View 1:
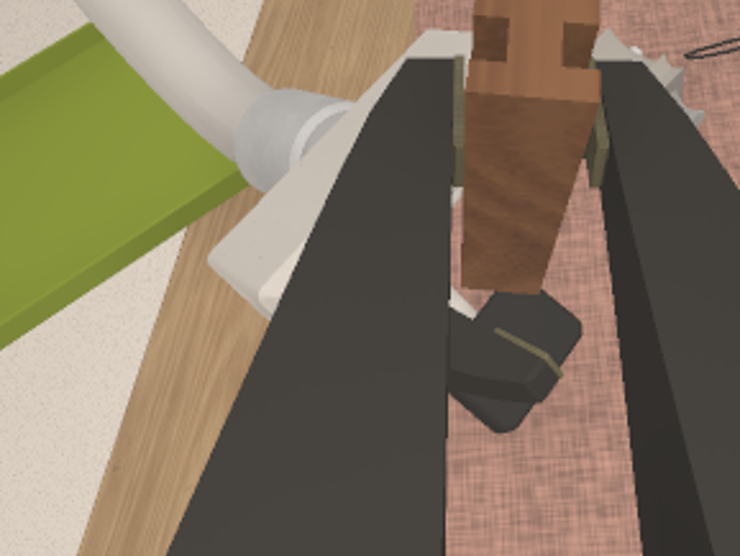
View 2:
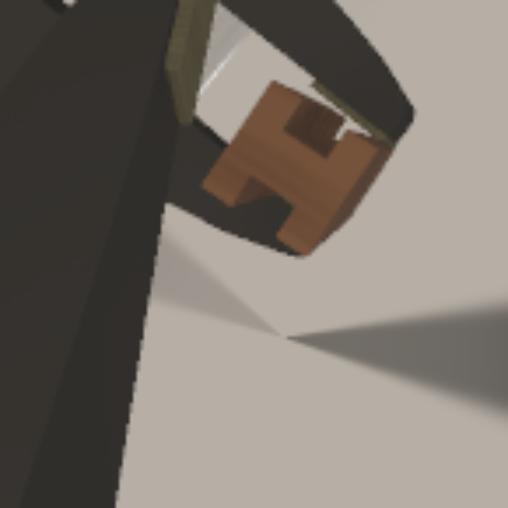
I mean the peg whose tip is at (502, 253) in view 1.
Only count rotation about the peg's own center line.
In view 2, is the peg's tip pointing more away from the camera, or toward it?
toward
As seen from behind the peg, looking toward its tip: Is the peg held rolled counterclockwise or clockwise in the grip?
clockwise
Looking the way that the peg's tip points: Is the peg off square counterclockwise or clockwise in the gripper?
clockwise
